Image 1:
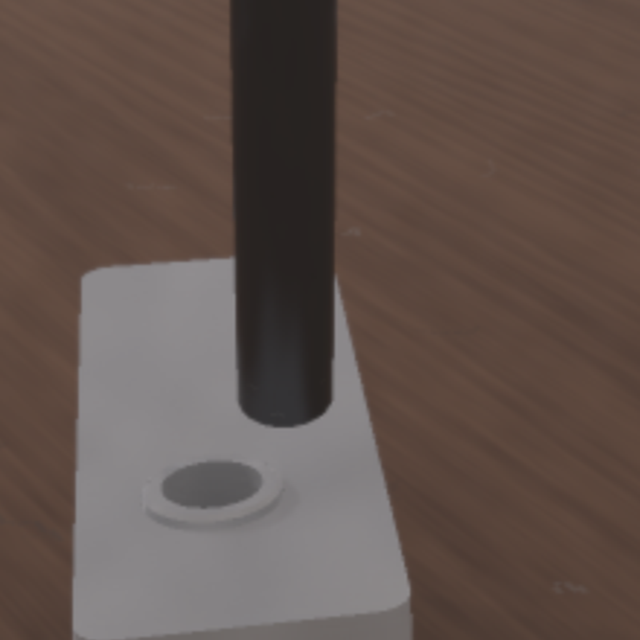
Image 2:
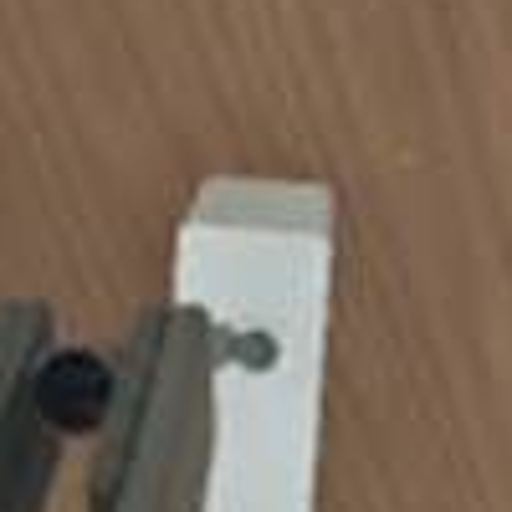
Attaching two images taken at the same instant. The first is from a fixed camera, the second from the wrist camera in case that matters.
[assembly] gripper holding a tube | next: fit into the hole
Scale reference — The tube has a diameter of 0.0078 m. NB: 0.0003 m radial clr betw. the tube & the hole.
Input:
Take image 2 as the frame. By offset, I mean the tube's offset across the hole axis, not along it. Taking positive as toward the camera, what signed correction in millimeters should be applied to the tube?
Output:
-3 mm

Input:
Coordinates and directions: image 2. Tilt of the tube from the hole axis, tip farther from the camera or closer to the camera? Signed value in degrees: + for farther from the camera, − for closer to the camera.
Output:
17

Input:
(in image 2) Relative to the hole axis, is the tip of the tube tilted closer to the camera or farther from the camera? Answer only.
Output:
Farther
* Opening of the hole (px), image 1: (212, 484)
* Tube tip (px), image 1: (285, 394)
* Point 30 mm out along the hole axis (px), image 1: (194, 147)
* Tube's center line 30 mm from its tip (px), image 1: (284, 95)
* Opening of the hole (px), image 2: (256, 351)
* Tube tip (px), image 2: (216, 344)
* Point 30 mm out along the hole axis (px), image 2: (242, 413)
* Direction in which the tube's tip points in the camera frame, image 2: [-0.04, 0.17, 0.99]
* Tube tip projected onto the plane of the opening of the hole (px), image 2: (221, 327)
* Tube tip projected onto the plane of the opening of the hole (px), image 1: (289, 497)

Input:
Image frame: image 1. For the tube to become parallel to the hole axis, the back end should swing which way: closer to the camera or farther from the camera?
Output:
Farther

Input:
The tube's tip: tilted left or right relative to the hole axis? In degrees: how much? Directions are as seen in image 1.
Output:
Left, 1°
